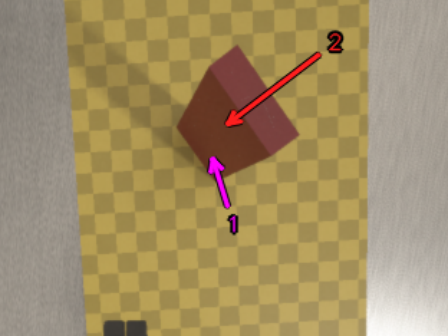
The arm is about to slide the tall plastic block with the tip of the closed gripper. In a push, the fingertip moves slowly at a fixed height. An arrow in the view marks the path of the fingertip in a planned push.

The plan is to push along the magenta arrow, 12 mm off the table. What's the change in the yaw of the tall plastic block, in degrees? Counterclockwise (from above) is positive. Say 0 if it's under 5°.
0
